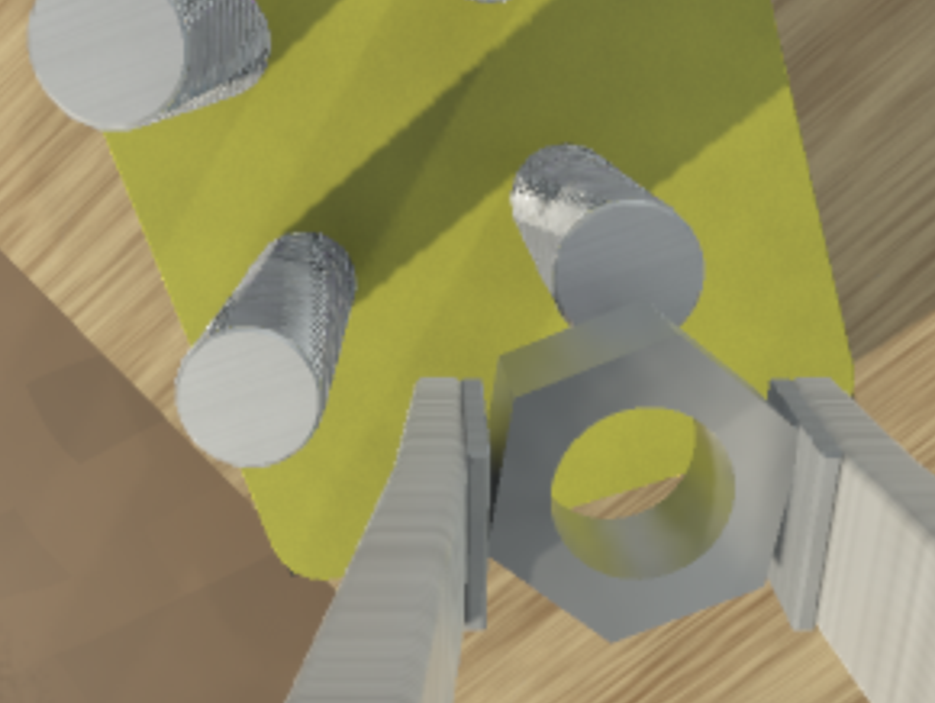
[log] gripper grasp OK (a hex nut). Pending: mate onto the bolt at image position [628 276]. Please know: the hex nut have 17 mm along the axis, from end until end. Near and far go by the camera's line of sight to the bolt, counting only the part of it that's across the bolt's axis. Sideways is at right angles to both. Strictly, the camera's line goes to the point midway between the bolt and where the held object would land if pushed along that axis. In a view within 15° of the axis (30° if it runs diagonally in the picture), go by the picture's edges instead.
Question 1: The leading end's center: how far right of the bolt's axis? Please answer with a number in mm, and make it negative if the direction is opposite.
-12.1

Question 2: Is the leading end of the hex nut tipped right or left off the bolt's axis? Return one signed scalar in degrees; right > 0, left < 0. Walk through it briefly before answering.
Leading end at (613, 443)
10 mm back along its center line: (630, 472)
If it were straight, that would be at (626, 472)
The difference has a component of 3.0 px right
At about 8.7 px/mm, that's 3.0 / 8.7 = 0.3 mm
Its rear end leans asin(0.3 / 10) = 2° that way, so its leading end points left
Answer: -2

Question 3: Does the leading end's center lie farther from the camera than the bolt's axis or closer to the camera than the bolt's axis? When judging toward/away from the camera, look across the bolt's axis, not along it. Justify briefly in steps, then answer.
Leading end at (613, 443), bolt at (628, 276)
Gap along the axis ≈ 8.2 mm
Pushed straight on, it lands at (603, 421)
Its miss has a component of 112.5 px farther from the camera
Scale that way ≈ 7.44 px/mm
Offset = 112.5 / 7.44 = 15.1 mm
Answer: farther

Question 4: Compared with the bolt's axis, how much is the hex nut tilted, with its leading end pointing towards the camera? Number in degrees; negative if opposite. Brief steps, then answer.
If it were straight, the hex nut would be seen about 22° from end-on
It's seen about 23° from end-on
Its rear end leans 23 - 22 = 1° farther from the camera, so its leading end points closer to the camera
Answer: 1
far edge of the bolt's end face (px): (663, 336)
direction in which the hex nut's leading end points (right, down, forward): [-0.04, -0.31, 0.95]
